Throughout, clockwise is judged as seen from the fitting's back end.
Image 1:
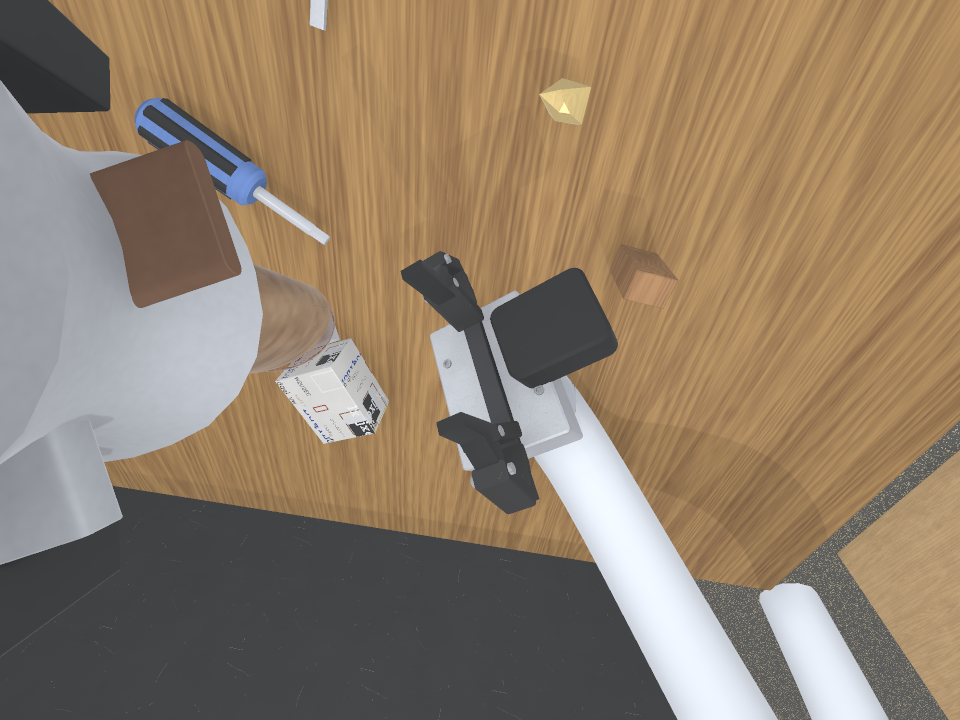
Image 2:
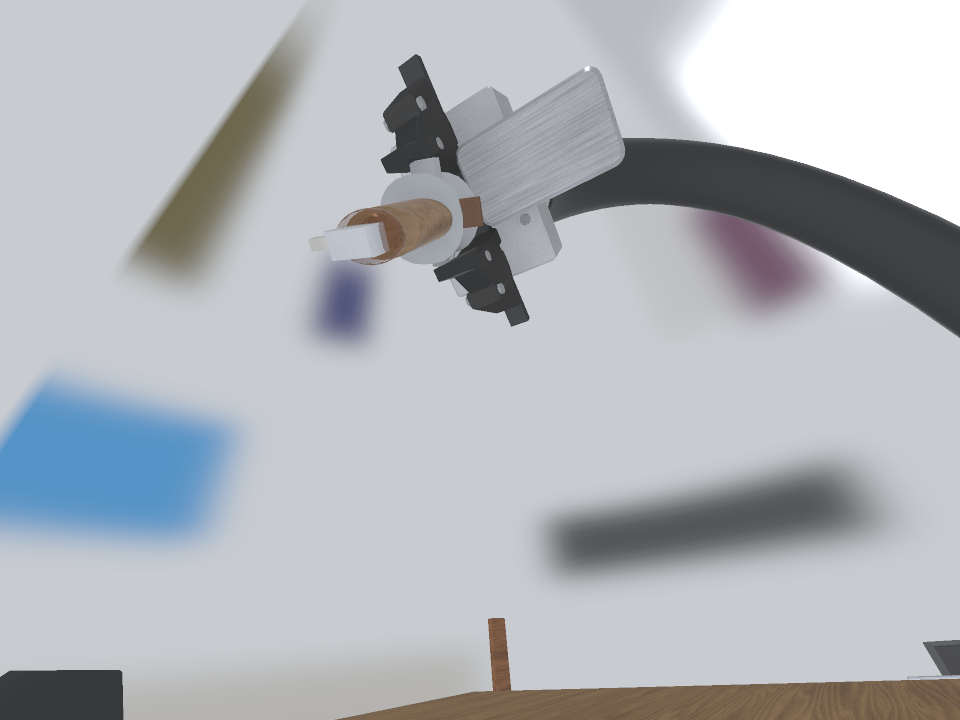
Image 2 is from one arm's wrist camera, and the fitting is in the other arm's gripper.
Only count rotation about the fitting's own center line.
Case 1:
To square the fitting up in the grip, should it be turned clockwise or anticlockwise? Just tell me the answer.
Clockwise
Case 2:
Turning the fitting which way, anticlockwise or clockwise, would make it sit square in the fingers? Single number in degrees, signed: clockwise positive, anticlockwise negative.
17
